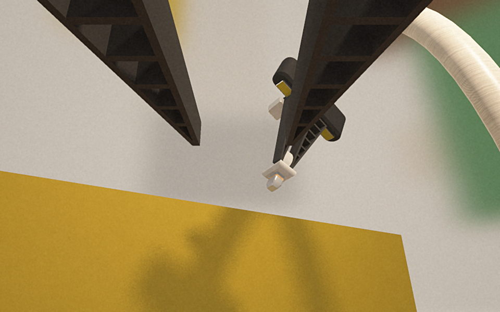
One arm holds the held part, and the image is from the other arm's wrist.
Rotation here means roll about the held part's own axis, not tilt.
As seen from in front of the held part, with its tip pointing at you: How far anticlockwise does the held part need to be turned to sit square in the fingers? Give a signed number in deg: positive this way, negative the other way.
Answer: -8
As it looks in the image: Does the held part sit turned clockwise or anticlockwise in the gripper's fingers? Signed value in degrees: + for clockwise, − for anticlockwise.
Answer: -8
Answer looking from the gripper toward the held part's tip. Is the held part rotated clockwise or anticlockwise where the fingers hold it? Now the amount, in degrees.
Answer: Clockwise, 8°
